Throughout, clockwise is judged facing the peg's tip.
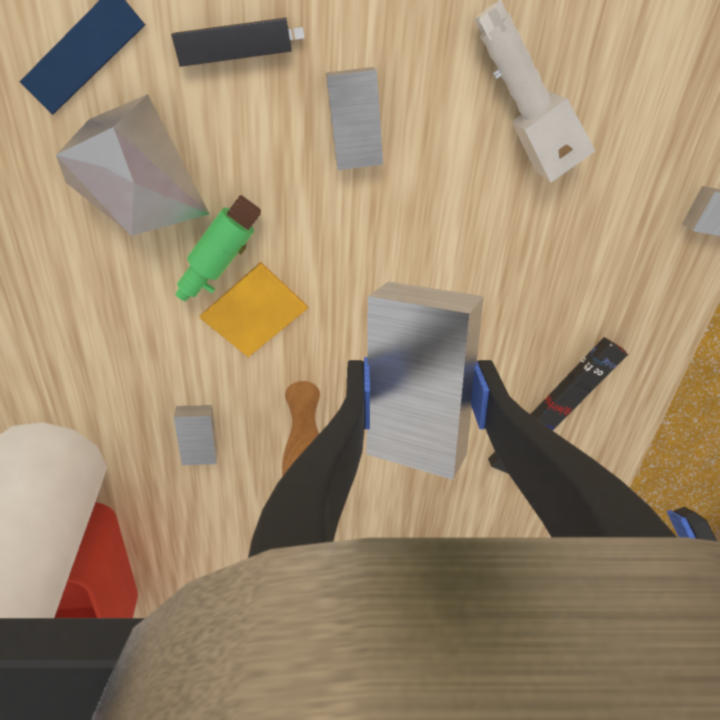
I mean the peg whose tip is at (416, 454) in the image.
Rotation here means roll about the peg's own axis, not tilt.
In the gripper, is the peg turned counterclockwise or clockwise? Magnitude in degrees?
counterclockwise, 26°
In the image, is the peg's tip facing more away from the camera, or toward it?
away
